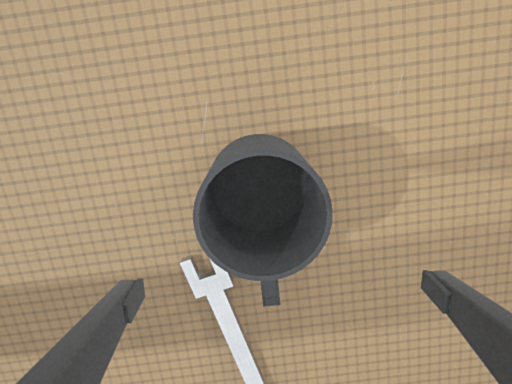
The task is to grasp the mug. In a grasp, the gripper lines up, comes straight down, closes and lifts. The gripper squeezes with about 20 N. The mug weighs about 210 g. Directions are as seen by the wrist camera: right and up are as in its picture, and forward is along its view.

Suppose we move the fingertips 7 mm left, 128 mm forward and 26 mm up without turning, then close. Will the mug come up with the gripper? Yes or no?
Yes

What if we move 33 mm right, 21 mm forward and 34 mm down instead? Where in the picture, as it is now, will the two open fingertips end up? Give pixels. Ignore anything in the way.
(238, 353) and (475, 345)

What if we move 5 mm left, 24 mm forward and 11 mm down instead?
(151, 298) and (383, 291)

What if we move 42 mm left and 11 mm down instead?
(26, 317) and (303, 309)

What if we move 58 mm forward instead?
(180, 256) and (369, 251)

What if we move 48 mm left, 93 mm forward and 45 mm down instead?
(115, 318) and (274, 313)

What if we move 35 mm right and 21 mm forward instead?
(244, 273) and (480, 266)

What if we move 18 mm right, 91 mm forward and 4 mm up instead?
(220, 241) and (380, 236)
